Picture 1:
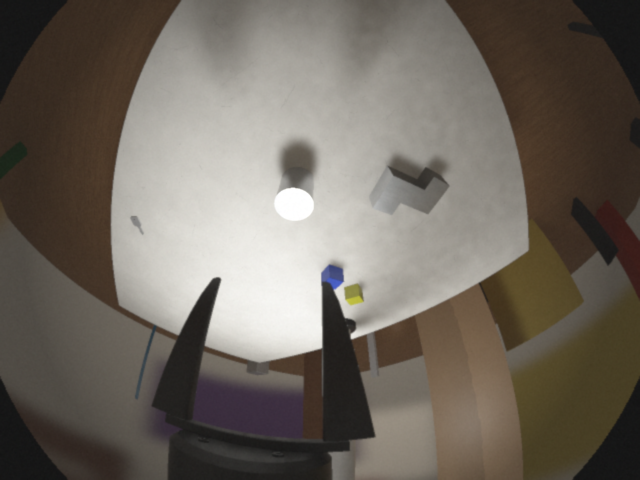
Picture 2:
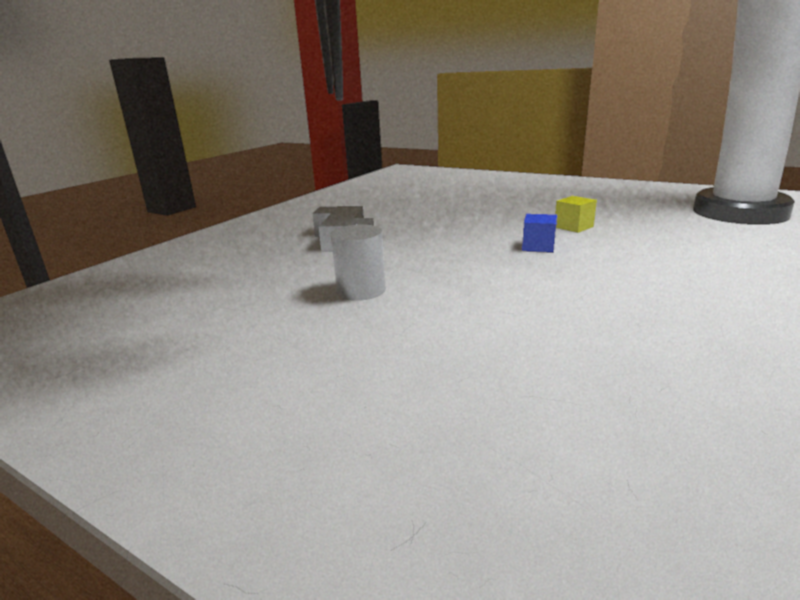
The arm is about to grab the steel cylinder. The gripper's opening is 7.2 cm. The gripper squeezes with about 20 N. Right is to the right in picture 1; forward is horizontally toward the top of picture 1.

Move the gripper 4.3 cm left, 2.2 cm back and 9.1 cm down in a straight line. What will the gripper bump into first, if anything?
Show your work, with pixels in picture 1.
Path of the gripper's tip: [268, 281] to [246, 220]
Height above the table: 14.6 cm to 5.6 cm
Nothing is in the way.
Answer: Nothing
